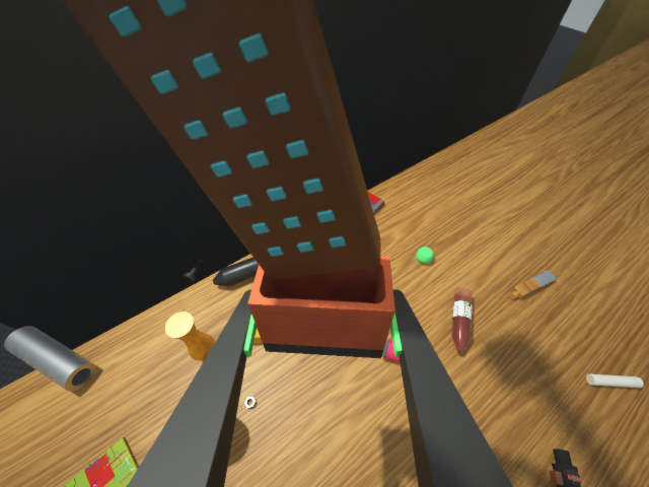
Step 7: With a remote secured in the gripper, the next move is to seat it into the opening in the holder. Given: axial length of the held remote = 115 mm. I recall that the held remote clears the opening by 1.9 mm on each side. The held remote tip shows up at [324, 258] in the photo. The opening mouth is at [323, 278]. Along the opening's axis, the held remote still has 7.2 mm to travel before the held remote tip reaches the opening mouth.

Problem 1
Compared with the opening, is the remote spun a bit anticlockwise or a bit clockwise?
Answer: clockwise
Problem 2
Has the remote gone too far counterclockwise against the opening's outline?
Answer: No
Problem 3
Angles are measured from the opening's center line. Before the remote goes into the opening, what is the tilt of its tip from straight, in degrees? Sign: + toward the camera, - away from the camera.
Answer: +3°
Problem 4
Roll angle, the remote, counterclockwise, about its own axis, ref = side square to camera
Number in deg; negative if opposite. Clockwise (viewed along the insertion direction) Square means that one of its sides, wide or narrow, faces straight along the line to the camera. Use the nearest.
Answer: -26
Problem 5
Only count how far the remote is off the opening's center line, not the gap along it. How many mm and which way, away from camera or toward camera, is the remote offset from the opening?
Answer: 5 mm away from the camera.
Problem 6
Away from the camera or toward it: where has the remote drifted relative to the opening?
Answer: Away from it
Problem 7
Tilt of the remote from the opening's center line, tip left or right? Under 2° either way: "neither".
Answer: Right
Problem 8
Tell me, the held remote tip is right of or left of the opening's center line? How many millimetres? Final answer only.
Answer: Right, 1 mm
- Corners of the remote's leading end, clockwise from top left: [278, 251], [378, 235], [378, 266], [270, 279]
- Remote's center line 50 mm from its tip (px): [270, 151]
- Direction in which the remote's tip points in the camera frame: [0.31, 0.67, 0.68]
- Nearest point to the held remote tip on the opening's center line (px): [323, 267]
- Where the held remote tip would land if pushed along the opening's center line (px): [324, 268]
